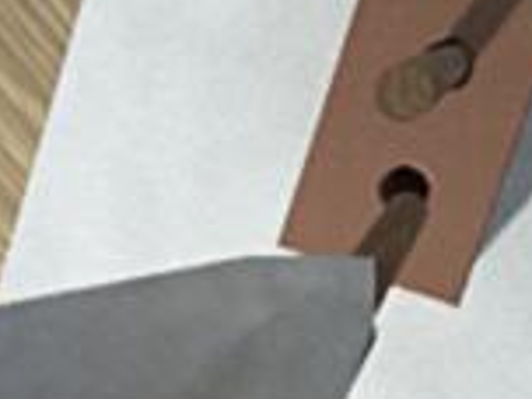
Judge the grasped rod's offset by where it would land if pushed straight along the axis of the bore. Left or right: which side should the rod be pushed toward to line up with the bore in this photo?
left

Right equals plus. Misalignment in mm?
2.8 mm

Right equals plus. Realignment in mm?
-2.8 mm
